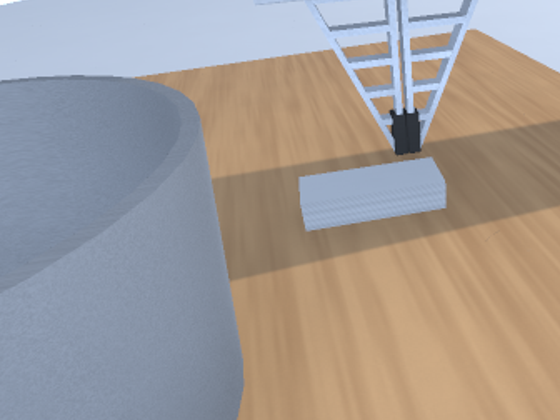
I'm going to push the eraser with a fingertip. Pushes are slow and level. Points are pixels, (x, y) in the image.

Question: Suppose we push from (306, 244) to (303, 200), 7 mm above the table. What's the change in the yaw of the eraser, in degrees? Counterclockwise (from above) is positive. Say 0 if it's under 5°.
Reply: -24
